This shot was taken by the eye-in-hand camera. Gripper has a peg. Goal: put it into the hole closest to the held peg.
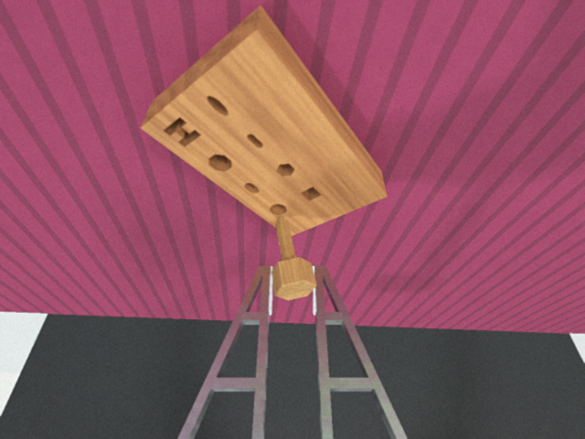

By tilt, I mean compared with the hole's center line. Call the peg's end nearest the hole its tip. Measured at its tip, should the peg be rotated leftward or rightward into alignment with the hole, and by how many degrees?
Rightward, 11°

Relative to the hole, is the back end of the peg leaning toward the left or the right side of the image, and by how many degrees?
Toward the right side, 11 degrees

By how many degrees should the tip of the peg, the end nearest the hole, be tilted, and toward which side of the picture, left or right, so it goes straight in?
11° to the right

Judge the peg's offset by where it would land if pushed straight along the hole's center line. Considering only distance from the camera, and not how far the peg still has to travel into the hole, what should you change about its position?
Move it closer to the camera

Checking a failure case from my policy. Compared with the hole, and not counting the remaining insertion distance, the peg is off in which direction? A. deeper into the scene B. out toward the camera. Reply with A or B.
A

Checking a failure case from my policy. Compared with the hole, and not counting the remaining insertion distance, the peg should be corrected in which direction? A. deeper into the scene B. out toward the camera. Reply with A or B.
B

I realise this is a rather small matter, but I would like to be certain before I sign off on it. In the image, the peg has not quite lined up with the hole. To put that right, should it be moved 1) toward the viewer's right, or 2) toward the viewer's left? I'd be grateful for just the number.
2

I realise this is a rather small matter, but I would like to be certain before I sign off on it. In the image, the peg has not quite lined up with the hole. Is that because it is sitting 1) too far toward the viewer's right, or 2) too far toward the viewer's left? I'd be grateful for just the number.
1
